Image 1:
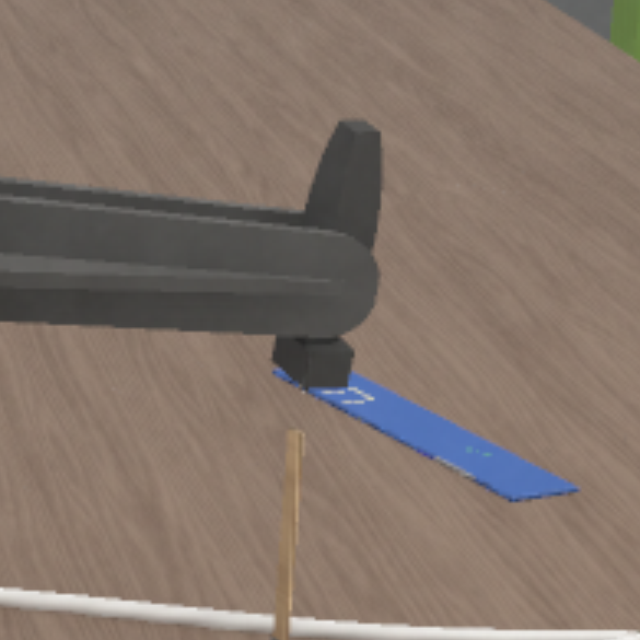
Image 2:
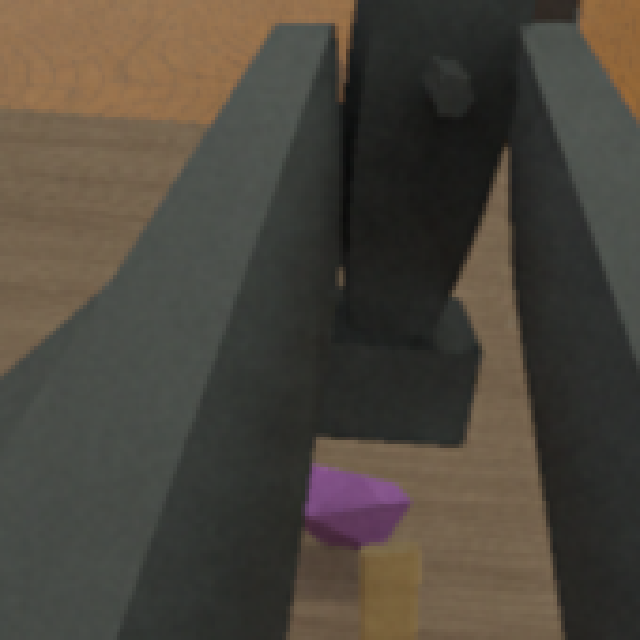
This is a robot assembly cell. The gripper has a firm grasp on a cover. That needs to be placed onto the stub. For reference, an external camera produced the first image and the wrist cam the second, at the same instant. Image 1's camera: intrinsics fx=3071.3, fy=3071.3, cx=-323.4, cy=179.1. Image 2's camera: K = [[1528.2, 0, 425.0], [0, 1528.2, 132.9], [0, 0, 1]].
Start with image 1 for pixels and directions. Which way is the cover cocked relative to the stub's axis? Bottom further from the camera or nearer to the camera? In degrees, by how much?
Further, 6 degrees
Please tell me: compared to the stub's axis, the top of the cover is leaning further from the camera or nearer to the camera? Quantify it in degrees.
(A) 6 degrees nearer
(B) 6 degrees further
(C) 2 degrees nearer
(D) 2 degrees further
A
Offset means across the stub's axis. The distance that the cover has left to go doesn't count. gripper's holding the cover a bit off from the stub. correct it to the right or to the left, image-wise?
to the left
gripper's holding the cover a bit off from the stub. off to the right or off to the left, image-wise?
to the right
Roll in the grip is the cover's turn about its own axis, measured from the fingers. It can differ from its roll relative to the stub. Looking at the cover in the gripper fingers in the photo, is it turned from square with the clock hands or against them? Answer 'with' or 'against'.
against
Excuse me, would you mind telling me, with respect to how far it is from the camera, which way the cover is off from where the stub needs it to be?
Too far from the camera
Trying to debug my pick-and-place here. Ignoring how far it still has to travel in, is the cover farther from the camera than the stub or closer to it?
Farther
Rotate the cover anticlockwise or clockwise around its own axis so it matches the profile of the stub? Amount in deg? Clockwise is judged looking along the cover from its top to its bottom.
Anticlockwise, 2 degrees
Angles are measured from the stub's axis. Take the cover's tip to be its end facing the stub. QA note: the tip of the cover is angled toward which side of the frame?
Left
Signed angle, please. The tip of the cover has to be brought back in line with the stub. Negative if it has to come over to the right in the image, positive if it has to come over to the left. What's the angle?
-7°
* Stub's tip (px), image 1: [296, 430]
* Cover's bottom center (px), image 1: [308, 374]
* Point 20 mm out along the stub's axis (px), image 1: [302, 341]
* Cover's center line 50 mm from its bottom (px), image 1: [352, 159]
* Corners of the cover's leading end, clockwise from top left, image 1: [269, 359], [314, 357], [348, 388], [303, 390]
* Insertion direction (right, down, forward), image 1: [-0.02, 0.97, 0.26]
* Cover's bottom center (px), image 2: [369, 410]
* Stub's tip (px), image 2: [390, 548]
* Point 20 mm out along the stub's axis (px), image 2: [396, 344]
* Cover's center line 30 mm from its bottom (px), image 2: [429, 75]
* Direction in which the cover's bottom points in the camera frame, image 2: [-0.17, 0.94, 0.30]
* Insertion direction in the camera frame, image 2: [-0.03, 0.93, 0.37]
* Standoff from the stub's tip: 11.9 mm
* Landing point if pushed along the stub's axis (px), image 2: [366, 528]
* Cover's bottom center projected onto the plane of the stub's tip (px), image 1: [305, 426]
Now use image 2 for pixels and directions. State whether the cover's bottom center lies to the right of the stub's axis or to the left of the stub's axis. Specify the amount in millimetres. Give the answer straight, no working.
Left, 2.1 mm
